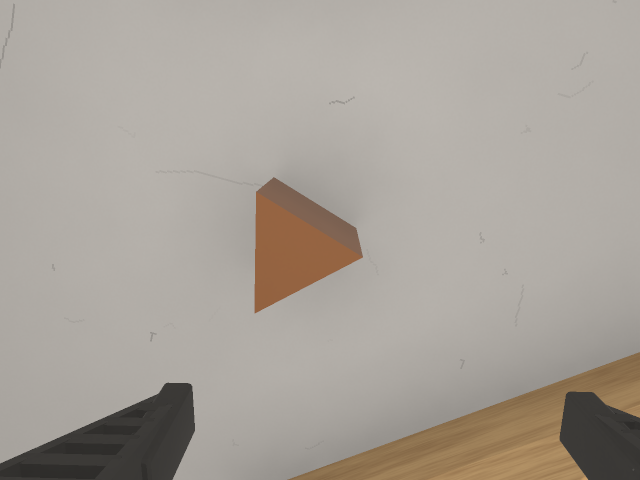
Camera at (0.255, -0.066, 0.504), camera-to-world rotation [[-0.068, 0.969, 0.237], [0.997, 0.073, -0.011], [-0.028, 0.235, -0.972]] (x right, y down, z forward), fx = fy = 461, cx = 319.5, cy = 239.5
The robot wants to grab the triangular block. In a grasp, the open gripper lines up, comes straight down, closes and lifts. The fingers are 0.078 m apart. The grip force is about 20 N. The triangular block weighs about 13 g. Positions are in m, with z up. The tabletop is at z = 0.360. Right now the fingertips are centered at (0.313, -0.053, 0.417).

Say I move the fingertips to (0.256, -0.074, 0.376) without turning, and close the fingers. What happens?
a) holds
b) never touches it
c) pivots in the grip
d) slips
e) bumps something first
b
